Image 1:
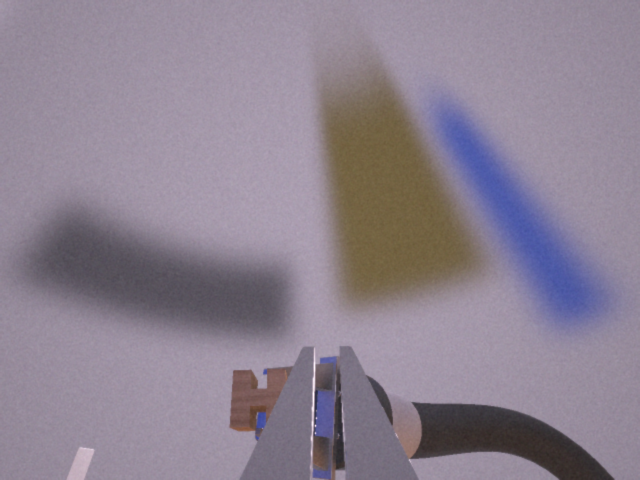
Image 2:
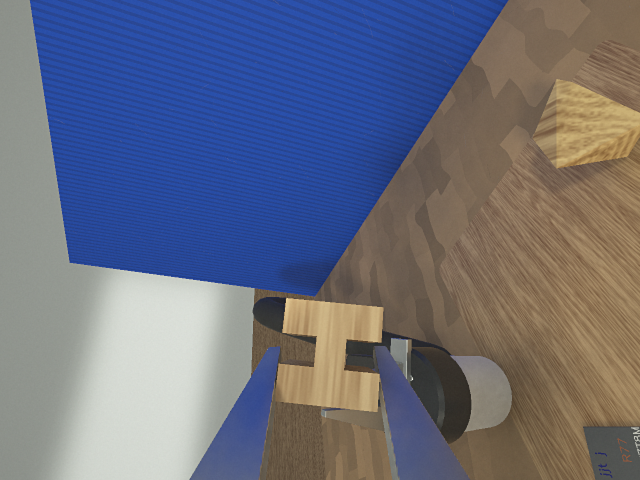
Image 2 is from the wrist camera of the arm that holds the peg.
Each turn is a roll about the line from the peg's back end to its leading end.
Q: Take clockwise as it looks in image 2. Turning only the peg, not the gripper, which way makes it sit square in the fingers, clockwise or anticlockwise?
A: Anticlockwise
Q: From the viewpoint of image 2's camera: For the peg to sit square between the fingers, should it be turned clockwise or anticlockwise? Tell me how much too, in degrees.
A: Anticlockwise, 6.0 degrees
